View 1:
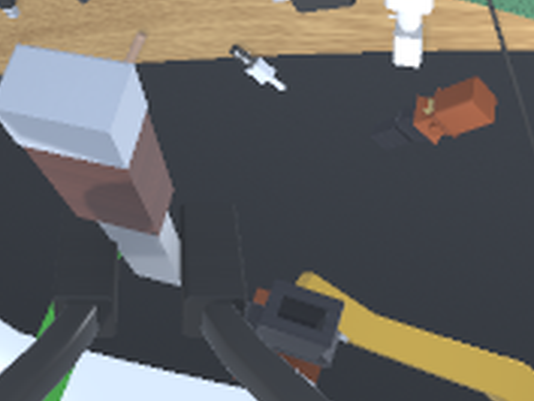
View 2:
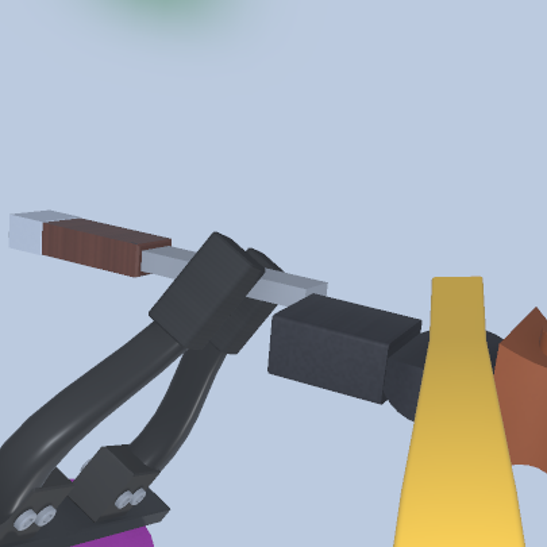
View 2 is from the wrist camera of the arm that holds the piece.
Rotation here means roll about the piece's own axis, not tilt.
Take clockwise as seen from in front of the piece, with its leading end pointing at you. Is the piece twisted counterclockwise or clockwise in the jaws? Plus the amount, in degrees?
Counterclockwise, 17 degrees
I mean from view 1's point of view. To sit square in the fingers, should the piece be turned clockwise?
Yes
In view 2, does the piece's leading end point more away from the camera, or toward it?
Away
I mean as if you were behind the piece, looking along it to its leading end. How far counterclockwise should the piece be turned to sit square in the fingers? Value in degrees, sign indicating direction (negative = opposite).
17
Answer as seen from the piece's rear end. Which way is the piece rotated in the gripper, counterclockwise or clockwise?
Clockwise
